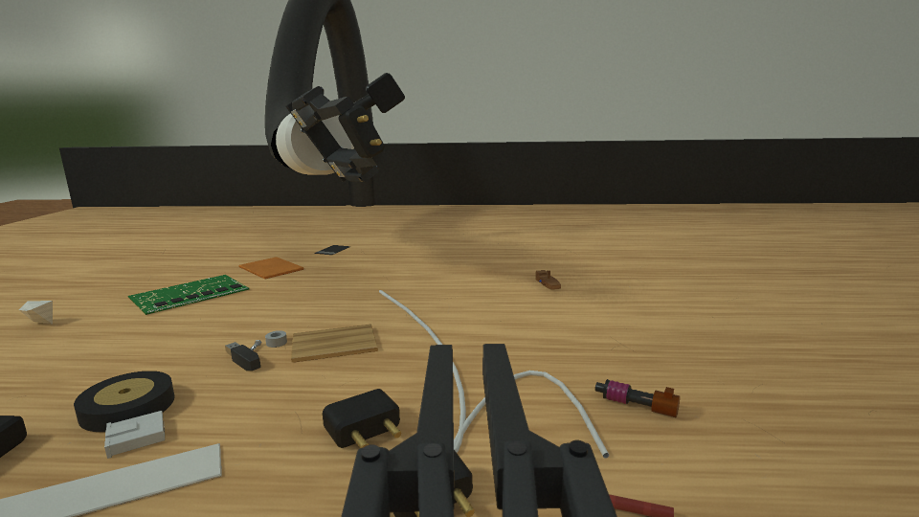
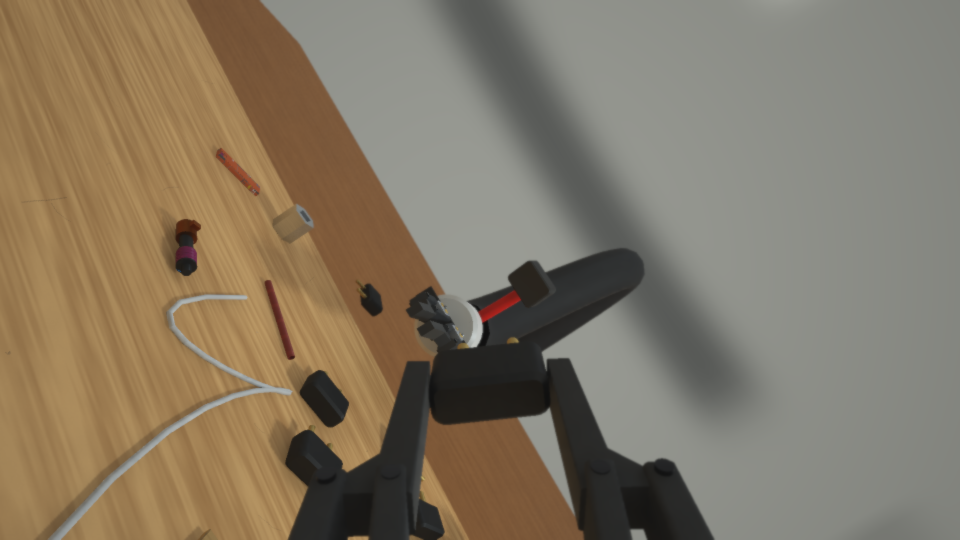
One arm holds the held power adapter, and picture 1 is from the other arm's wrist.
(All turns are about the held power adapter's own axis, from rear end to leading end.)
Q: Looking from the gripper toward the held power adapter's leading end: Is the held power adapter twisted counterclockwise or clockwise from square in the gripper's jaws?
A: Counterclockwise

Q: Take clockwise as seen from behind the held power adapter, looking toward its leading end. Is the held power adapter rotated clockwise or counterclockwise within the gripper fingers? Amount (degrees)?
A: 6° counterclockwise

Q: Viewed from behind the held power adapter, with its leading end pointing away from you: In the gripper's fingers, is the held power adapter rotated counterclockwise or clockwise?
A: Counterclockwise
